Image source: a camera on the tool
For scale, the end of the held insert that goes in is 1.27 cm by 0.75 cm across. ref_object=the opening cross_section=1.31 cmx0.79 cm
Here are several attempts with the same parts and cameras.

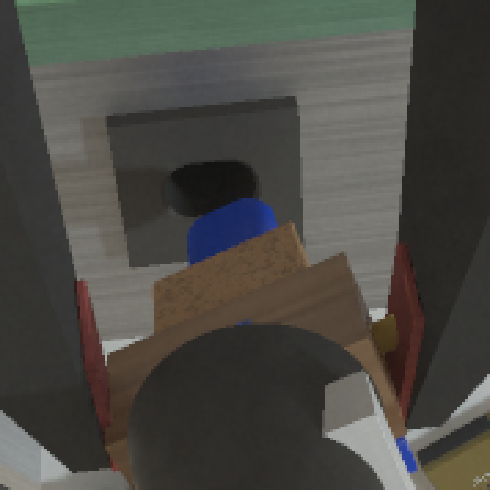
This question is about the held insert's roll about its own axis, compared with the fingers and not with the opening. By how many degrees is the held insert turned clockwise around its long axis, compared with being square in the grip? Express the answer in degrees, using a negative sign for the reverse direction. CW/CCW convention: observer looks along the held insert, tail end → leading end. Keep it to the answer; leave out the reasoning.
-20
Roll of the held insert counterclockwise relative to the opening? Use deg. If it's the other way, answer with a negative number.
20
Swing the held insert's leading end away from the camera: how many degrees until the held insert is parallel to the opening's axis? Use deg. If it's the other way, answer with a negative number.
-5
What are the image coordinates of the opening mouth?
(210, 191)
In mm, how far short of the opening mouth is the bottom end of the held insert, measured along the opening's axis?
10.9 mm

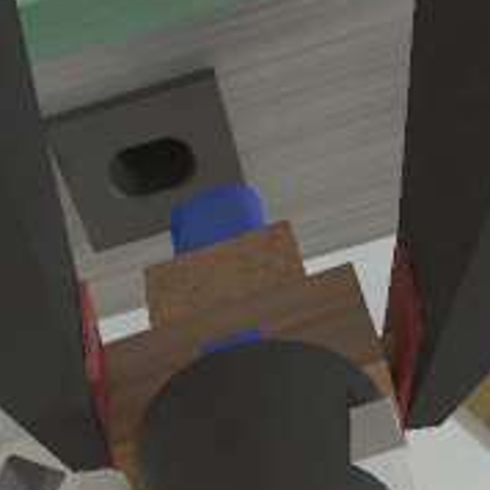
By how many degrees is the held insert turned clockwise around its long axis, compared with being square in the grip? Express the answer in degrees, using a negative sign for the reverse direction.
-13
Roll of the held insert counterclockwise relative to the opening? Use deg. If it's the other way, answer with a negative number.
2
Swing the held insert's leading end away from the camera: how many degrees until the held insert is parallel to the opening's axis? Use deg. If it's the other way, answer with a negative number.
-2
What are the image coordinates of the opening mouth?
(151, 170)
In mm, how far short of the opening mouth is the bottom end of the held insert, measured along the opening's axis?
24.3 mm

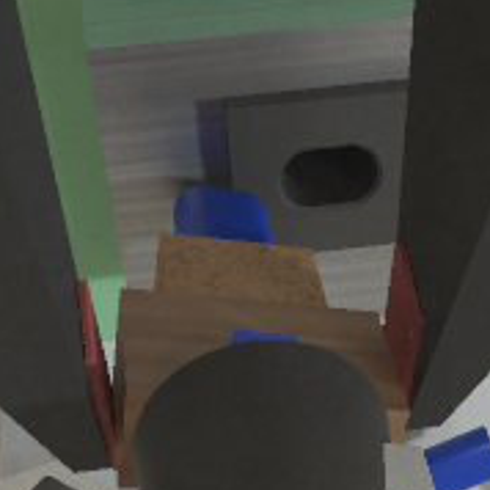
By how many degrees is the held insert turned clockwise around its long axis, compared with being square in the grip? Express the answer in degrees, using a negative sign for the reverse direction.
13
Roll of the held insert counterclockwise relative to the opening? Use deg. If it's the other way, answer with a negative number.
-13
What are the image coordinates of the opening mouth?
(330, 179)
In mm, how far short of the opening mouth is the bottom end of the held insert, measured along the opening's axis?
0.2 mm

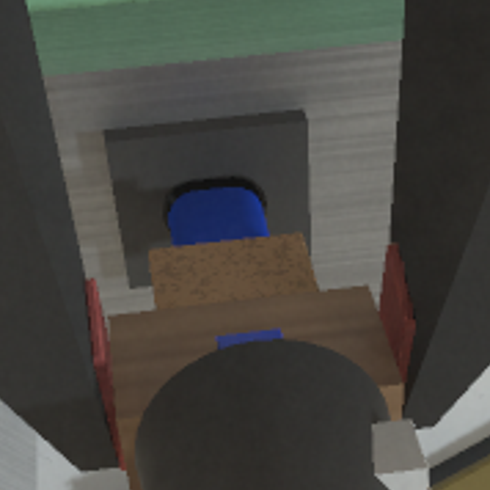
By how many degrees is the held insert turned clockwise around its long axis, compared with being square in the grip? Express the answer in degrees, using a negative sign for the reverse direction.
0
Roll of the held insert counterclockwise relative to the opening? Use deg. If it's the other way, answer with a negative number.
0
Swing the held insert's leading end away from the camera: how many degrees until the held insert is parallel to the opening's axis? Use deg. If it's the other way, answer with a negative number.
0
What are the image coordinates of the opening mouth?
(214, 209)
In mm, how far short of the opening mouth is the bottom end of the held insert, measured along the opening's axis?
1.4 mm

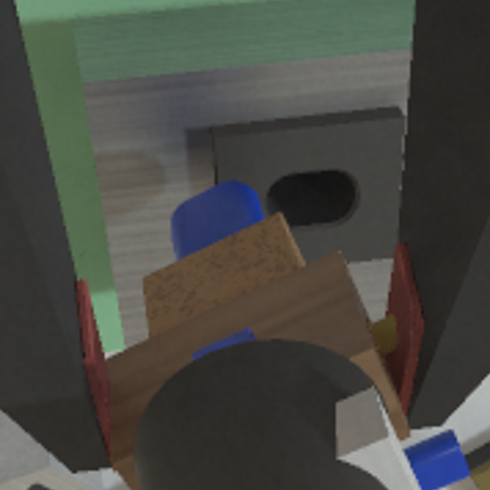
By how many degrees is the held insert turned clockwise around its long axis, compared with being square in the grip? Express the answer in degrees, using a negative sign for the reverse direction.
-21
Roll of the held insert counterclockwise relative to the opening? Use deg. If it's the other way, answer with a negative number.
22
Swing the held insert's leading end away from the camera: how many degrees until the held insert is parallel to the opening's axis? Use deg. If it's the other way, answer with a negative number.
-1
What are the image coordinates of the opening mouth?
(311, 201)
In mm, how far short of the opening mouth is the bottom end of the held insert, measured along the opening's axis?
6.6 mm
